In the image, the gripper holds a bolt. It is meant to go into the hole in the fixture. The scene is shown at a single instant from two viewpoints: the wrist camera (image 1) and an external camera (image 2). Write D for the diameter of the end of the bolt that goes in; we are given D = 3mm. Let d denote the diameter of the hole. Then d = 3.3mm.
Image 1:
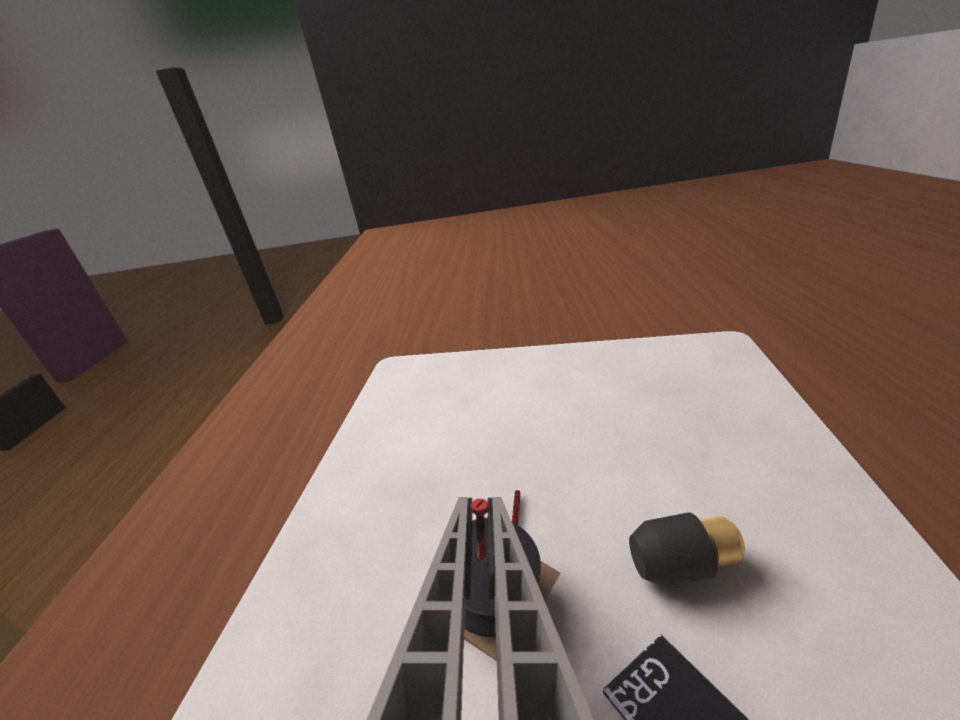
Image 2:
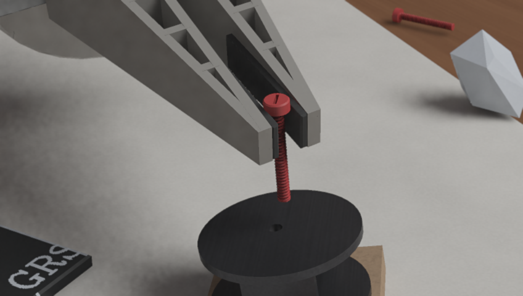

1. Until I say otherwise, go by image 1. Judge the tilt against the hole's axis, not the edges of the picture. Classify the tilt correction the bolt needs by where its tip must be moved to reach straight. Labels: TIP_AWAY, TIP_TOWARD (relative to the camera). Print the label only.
TIP_AWAY
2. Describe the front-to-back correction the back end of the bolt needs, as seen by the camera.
Leaning toward the camera
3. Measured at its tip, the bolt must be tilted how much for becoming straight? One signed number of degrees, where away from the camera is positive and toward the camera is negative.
+8°
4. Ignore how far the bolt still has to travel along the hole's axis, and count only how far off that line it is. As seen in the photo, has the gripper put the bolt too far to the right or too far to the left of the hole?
It has put it too far to the left.
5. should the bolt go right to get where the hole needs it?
yes
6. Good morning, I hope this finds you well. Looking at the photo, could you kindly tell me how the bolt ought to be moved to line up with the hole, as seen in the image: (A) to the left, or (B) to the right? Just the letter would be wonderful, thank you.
B
